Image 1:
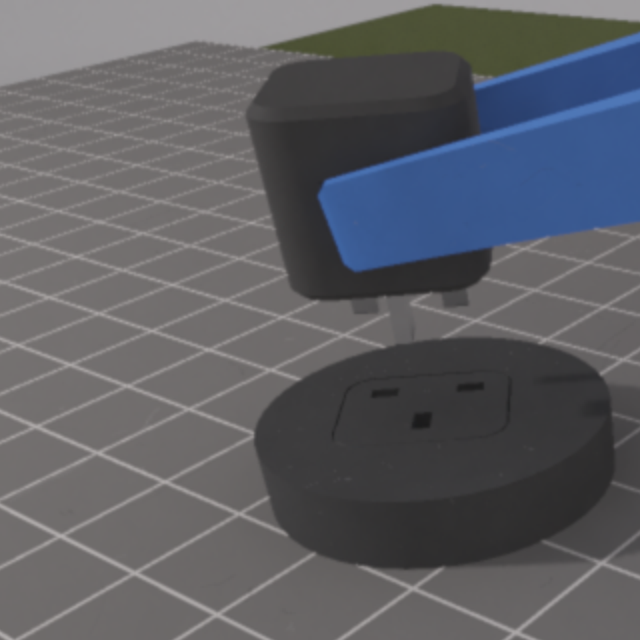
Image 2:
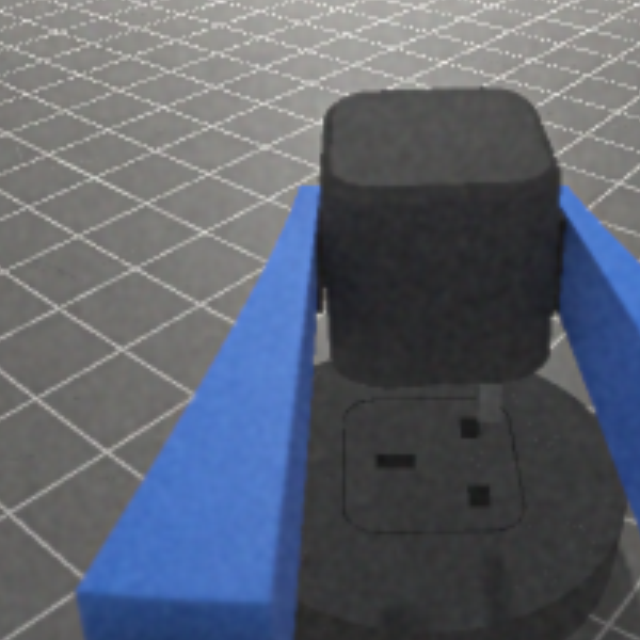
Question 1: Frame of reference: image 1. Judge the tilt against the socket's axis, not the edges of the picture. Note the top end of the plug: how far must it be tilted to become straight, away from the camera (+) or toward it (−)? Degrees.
2°
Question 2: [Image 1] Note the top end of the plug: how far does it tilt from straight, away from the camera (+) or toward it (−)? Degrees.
-2°
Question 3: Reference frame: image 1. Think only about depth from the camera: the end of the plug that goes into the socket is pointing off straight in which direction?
Away from the camera
